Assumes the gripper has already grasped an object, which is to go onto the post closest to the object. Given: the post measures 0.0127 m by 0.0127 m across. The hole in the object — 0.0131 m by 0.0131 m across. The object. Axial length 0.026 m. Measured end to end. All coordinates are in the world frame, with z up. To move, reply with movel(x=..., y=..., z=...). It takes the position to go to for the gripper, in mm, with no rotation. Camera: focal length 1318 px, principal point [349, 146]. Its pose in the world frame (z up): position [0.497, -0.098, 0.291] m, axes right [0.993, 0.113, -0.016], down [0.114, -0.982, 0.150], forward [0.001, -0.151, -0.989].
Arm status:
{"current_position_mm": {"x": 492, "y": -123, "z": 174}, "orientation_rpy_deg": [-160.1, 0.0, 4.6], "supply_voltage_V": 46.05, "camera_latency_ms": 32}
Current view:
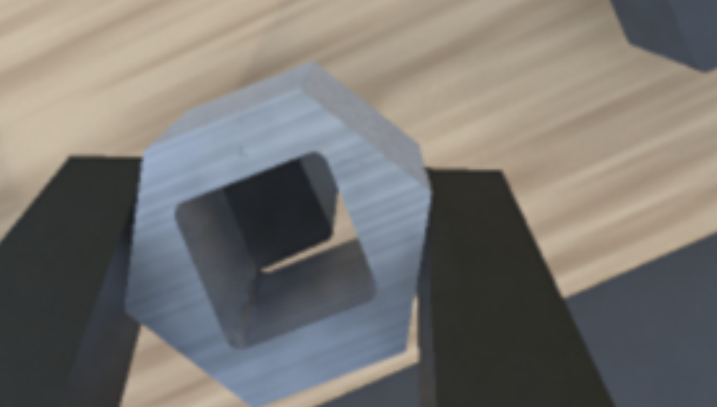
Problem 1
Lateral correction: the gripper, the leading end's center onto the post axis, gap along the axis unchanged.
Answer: movel(x=488, y=-125, z=174)
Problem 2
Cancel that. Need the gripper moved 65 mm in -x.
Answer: movel(x=427, y=-123, z=174)
